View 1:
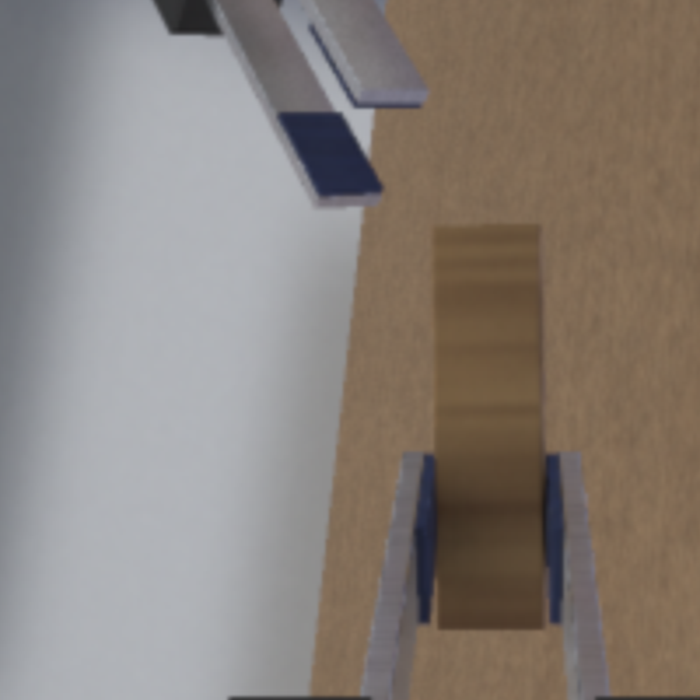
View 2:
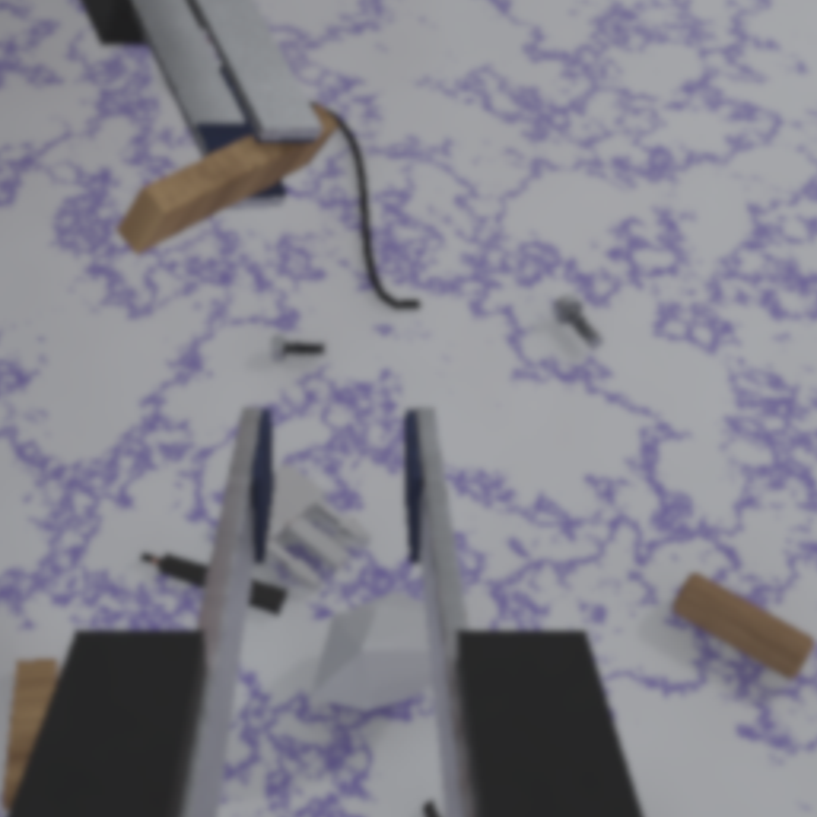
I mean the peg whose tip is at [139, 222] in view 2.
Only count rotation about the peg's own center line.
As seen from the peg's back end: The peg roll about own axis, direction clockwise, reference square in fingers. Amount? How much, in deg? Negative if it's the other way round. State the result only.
-8

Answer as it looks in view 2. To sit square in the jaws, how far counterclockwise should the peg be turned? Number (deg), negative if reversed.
8
